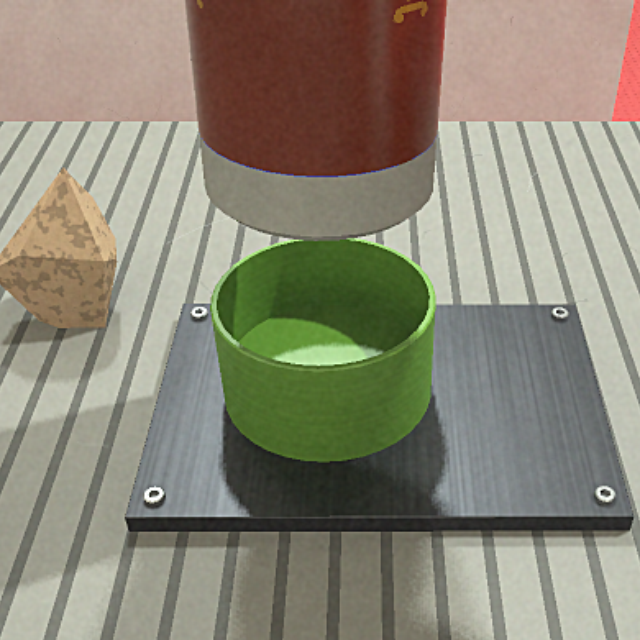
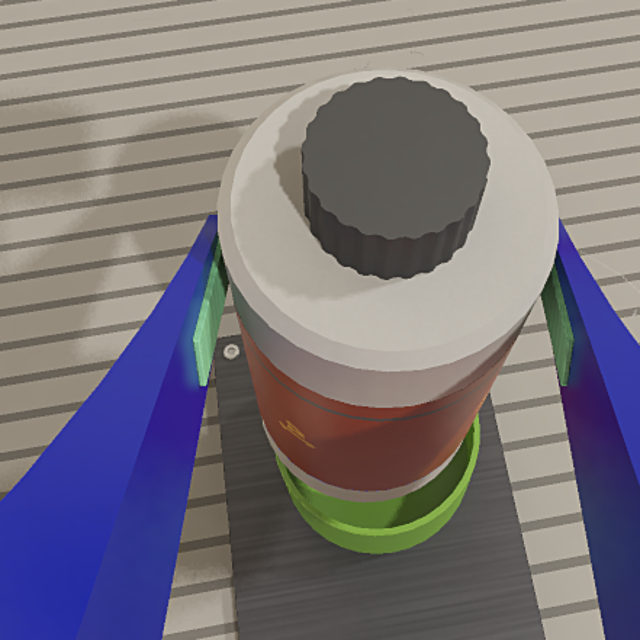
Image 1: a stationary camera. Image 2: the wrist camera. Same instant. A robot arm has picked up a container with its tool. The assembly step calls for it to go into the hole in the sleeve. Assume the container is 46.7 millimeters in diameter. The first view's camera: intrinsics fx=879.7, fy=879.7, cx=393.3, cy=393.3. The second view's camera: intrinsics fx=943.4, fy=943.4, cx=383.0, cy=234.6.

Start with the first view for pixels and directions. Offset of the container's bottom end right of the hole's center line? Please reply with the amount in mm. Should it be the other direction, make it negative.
0.5
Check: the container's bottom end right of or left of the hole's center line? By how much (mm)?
right, 0.5 mm
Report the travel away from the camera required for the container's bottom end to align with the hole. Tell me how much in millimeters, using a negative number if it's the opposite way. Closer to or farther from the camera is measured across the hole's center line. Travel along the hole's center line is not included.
2.4
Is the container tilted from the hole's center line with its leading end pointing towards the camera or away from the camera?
towards
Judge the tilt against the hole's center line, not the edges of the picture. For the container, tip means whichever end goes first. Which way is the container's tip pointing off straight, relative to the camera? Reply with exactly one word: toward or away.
toward
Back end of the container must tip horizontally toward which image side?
Left
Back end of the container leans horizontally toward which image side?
Right
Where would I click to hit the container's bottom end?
x=320, y=188
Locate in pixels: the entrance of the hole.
x=323, y=296
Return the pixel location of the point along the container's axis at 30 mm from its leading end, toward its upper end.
x=317, y=39
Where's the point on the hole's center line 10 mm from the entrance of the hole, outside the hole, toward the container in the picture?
x=321, y=259
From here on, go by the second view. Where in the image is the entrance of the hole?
x=376, y=428
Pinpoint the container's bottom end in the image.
x=365, y=397
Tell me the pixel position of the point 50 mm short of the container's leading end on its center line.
x=375, y=315
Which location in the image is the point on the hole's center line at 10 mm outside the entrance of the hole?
x=376, y=417
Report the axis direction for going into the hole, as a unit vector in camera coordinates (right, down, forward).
[0.00, 0.46, 0.89]
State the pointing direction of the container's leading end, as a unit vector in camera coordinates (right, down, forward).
[-0.05, 0.44, 0.90]
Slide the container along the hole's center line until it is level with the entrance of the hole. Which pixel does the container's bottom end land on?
x=367, y=432
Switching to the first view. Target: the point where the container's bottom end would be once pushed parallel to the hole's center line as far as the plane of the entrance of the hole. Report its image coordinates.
x=326, y=302
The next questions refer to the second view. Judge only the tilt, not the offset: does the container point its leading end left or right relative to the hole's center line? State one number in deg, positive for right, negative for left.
-3
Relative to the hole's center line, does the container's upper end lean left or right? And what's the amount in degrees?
right, 3°
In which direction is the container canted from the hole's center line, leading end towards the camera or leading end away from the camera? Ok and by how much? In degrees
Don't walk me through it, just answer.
away, 1°
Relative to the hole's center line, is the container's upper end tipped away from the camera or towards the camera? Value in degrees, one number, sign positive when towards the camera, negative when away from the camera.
1
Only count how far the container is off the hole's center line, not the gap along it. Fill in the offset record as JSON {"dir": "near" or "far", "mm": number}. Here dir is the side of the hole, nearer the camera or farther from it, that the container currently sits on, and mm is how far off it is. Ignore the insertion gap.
{"dir": "near", "mm": 0.9}
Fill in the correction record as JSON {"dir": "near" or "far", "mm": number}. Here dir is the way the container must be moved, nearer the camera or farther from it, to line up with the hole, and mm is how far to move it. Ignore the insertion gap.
{"dir": "far", "mm": 0.9}
